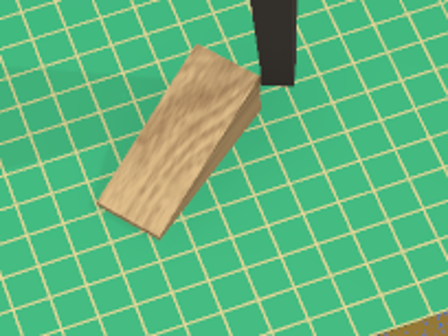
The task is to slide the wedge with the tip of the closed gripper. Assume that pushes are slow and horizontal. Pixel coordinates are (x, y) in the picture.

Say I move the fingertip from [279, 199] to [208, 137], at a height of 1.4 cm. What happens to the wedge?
It slides along with almost no turn.
